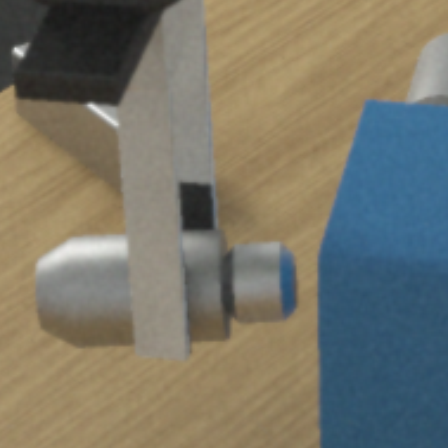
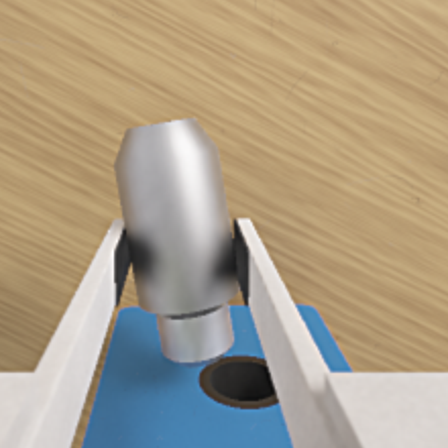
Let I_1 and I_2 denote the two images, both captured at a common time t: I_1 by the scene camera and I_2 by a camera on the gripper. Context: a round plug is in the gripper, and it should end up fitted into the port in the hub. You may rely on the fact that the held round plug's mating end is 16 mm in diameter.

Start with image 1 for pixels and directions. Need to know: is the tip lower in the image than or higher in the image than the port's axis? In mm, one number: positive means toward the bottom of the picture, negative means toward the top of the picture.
2.7
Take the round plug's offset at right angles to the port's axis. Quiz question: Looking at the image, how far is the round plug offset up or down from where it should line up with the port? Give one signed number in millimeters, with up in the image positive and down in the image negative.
-2.7 mm
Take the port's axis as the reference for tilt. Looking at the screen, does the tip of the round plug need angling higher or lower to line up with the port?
Lower
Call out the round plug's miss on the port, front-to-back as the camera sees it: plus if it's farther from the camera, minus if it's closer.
-11.0 mm
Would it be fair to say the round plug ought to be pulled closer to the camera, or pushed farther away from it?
pushed
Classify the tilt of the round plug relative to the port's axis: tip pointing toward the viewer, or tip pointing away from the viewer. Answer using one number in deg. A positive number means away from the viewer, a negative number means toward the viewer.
5
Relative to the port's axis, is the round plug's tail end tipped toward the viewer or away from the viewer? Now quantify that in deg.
toward, 5°
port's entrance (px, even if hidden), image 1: (347, 272)
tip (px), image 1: (294, 280)
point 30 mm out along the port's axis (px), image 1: (204, 258)
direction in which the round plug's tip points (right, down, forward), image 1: [0.99, -0.06, -0.09]
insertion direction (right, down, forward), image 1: [0.98, 0.08, -0.19]
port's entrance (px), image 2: (244, 380)
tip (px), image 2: (199, 354)
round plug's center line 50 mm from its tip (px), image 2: (161, 129)
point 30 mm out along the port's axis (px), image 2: (245, 255)
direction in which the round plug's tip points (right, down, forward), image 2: [0.16, 0.98, 0.09]
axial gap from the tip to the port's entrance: 8.9 mm
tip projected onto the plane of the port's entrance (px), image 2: (200, 391)
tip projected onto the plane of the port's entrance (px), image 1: (338, 285)
